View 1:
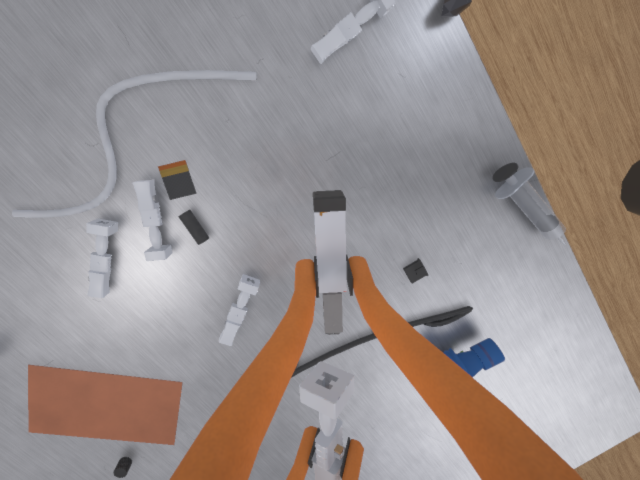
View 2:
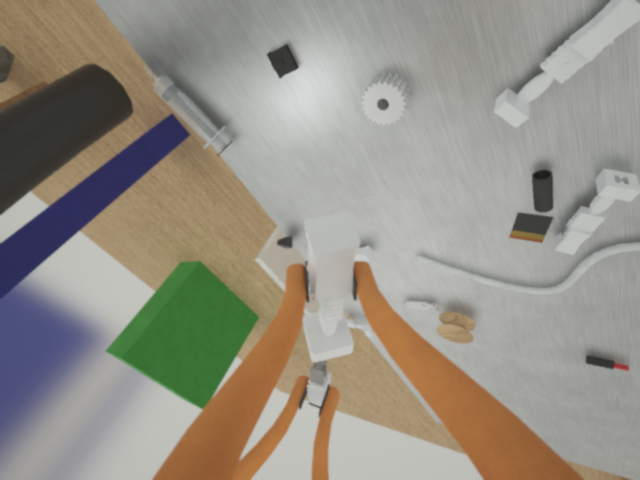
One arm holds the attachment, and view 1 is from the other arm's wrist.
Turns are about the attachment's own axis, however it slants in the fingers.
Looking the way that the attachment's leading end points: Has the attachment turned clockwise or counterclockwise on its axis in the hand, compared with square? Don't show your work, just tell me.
Counterclockwise
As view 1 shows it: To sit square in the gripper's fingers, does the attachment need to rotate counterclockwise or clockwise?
Counterclockwise
